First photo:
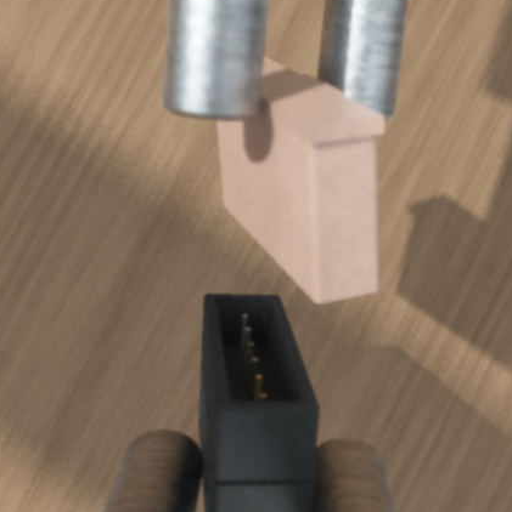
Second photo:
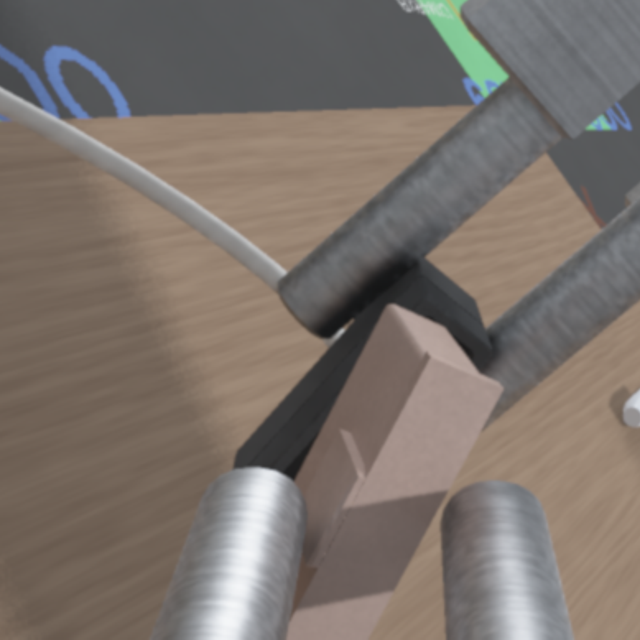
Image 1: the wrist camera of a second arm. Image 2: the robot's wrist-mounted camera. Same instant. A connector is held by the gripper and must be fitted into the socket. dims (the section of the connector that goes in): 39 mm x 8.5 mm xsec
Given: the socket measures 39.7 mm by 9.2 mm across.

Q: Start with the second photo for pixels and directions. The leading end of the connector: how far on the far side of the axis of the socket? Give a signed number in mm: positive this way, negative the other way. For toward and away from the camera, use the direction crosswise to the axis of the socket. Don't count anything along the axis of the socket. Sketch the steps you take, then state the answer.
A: The second photo: leading end at (345, 453), socket at (355, 439)
The first photo: leading end at (292, 244), socket at (253, 341)
Let g be the gap along the axis, d the offset away from the second photo's camera, and s the offset to the right in the second photo
s ≈ -1.3 mm
In the second photo it looks 1.6 mm out along the axis: 0.4 g + 0.92 d + 0.01 s = 1.6
In the first photo it looks 13.6 mm out along the axis: 0.93 g + 0.25 d - 0.27 s = 13.6
Solving: g = 15.6 mm, d = -5.0 mm
Answer: -5.0
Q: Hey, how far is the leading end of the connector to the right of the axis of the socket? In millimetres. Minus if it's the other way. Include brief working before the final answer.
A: Leading end at (345, 453), socket at (355, 439)
Gap along the axis ≈ 15.6 mm
Pushed straight in, it lands at (345, 405)
Its miss has a component of 9.8 px to the left
Scale that way ≈ 7.39 px/mm
Offset = 9.8 / 7.39 = 1.3 mm
Answer: -1.3
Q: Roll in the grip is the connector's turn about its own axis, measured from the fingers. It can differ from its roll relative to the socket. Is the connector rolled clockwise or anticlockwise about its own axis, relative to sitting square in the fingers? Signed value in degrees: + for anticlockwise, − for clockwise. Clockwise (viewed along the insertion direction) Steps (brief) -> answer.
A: Across its leading end, its midline runs from (274, 587) to (418, 315)
Square in the fingers, that would run from (337, 595) to (353, 301)
So it's rolled about 24° clockwise
Answer: -24
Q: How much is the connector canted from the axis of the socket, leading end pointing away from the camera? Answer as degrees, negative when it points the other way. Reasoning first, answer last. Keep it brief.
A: Leading end at (345, 453)
20 mm back along its center line: (375, 529)
If it were straight, that would be at (344, 529)
The difference has a component of 1.0 px further from the camera
At about 8.45 px/mm, that's 1.0 / 8.45 = 0.1 mm
Its back end leans asin(0.1 / 20) = 0° that way
Answer: 0
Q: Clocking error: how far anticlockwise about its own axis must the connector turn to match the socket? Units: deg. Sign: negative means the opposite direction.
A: -13
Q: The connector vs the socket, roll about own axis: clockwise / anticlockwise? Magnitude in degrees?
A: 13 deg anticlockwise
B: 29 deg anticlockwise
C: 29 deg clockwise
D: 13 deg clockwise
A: A
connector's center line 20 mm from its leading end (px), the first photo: (284, 101)
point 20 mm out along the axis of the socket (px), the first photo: (261, 207)
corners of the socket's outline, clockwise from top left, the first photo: (215, 296), (270, 297), (304, 401), (230, 401)
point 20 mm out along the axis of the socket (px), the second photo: (356, 506)
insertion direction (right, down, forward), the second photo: [-0.09, -0.25, 0.96]
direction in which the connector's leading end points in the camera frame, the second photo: [-0.25, -0.25, 0.93]
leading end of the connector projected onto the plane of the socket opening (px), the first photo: (285, 349)
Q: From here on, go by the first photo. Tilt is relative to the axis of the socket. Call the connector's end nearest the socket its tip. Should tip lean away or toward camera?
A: toward
